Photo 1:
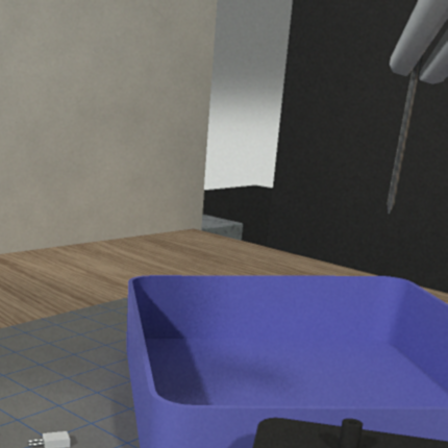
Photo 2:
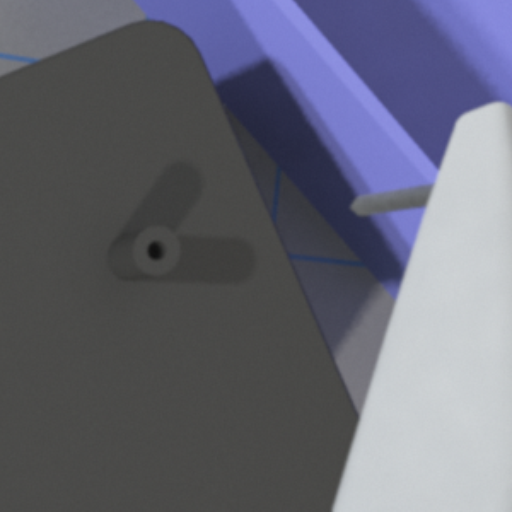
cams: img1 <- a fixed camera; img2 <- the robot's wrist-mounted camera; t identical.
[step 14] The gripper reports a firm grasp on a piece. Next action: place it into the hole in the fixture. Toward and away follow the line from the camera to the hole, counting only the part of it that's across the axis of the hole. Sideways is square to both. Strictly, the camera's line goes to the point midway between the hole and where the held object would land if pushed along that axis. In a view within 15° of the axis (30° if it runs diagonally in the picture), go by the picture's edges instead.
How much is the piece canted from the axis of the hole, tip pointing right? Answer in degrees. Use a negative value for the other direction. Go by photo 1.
-1
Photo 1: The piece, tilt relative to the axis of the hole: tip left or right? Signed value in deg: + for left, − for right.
1
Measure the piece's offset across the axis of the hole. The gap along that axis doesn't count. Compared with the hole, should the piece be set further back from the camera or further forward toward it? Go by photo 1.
Further back
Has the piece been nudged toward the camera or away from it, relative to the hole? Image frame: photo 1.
Toward it
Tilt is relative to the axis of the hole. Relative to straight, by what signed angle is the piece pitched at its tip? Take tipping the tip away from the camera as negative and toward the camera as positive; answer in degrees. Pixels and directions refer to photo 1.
-4°
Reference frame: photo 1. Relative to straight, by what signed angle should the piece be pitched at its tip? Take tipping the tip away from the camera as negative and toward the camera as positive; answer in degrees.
+4°
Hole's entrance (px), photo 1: (352,422)
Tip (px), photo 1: (388,213)
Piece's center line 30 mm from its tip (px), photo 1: (410,98)
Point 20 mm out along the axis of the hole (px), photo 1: (362,364)
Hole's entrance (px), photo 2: (156,250)
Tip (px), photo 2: (351,207)
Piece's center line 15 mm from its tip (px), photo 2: (412,197)
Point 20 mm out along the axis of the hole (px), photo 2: (208,238)
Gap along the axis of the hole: 66 mm
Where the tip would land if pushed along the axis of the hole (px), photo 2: (143,256)
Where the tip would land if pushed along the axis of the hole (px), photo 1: (352,425)
